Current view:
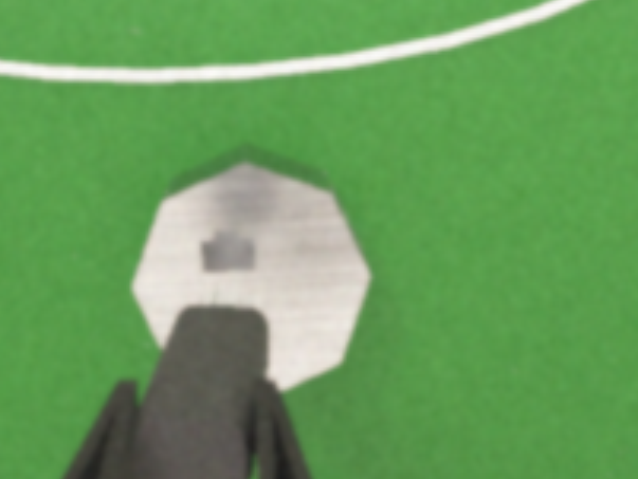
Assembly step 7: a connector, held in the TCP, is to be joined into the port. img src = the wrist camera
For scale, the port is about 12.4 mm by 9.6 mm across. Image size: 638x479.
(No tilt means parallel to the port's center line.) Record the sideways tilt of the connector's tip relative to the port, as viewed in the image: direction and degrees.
Right, 4°
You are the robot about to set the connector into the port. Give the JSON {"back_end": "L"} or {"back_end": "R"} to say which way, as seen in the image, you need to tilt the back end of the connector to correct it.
{"back_end": "R"}
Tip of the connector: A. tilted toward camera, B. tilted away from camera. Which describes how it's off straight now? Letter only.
B
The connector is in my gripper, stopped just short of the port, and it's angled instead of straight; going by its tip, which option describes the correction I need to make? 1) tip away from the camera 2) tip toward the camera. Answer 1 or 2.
2
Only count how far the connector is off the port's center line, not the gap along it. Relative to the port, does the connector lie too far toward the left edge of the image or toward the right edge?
It lies too far toward the right edge.
